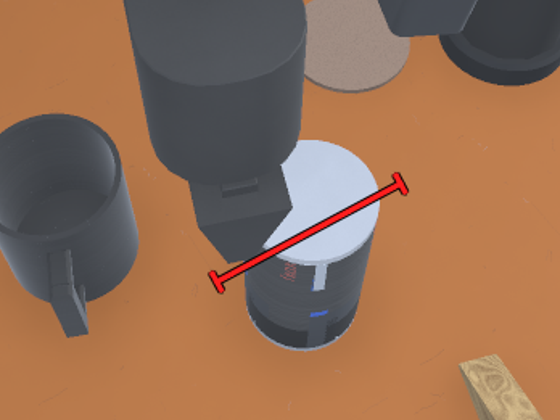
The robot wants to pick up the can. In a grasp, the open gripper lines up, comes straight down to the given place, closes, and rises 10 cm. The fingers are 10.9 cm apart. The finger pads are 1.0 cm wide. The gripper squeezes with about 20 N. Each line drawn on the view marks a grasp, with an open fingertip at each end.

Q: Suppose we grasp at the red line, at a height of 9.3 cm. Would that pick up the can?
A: Yes.
